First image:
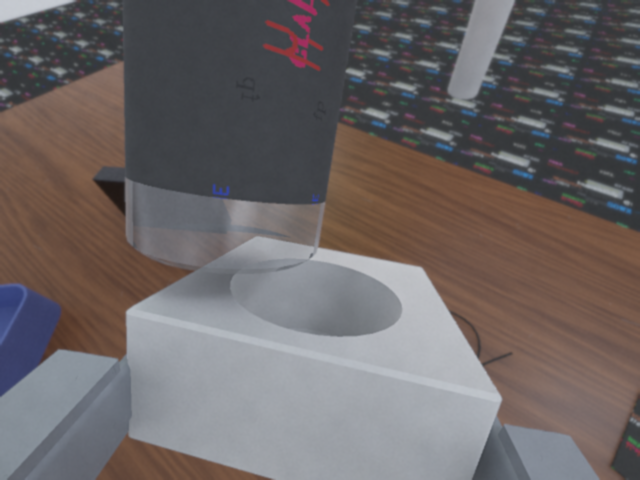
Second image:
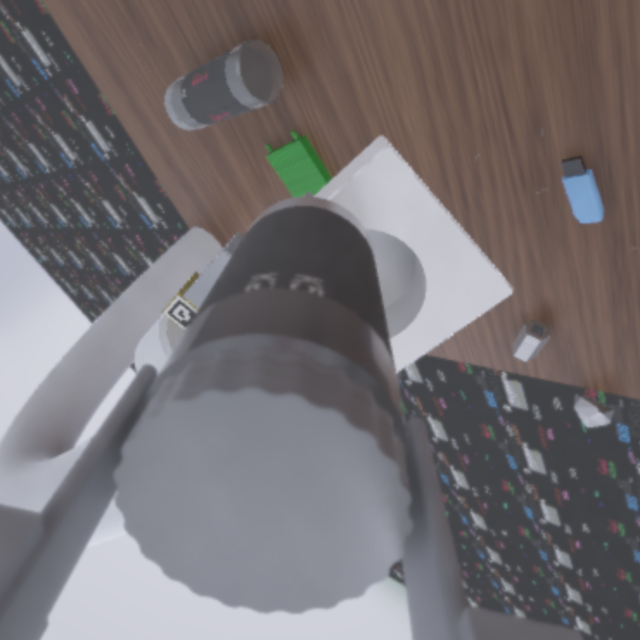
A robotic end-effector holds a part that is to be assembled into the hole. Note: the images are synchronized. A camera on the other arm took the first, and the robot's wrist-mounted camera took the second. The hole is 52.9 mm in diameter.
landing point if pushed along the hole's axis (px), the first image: [228, 276]

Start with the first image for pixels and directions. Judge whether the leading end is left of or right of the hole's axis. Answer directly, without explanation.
left
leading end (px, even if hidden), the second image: [306, 260]
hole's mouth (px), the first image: [317, 287]
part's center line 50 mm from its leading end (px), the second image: [296, 316]
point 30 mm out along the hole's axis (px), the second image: [364, 321]
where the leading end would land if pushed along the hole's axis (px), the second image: [308, 252]
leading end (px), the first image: [231, 242]
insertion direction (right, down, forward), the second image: [0.12, -0.40, 0.91]
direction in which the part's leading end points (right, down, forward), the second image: [0.12, -0.40, 0.91]
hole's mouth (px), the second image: [361, 289]
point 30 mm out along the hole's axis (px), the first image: [333, 192]
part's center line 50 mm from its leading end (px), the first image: [246, 56]

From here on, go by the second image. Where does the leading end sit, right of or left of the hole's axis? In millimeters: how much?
left, 22.6 mm
